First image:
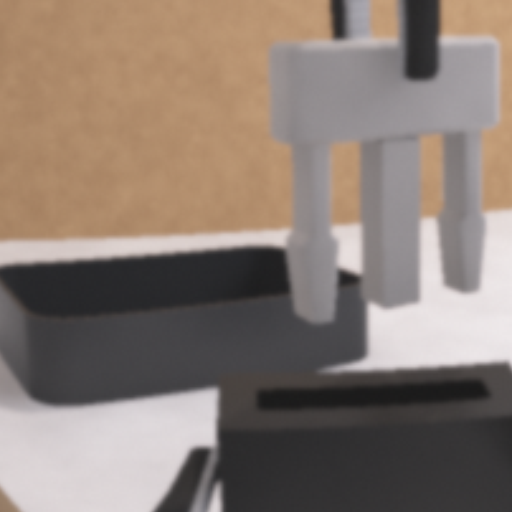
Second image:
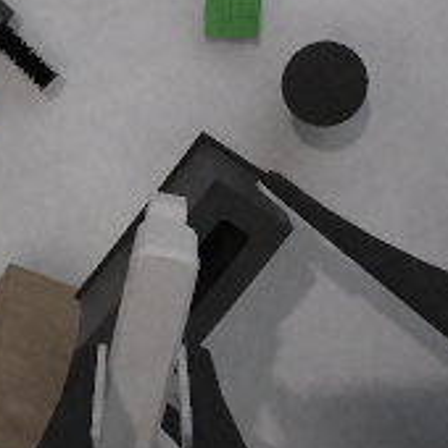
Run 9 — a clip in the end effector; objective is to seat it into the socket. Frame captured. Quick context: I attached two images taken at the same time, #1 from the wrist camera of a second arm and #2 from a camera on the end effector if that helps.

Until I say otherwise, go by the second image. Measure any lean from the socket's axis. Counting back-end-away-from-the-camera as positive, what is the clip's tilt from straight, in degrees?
-2.5 degrees

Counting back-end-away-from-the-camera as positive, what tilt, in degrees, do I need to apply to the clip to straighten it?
2.5 degrees

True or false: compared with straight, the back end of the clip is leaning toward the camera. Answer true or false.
true

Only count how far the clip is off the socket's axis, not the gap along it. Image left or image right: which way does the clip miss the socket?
Image left

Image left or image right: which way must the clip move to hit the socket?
Image right

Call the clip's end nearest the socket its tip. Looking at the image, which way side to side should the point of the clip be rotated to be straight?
Left

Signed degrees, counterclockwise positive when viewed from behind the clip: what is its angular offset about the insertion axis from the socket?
+24.2

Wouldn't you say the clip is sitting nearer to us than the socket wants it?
Yes

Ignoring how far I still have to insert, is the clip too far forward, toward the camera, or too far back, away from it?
It's too far forward.

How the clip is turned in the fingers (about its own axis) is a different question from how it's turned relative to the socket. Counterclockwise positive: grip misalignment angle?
-11.3°

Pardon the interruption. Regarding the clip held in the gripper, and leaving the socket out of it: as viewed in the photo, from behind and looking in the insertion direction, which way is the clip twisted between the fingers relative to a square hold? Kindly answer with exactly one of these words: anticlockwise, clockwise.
clockwise
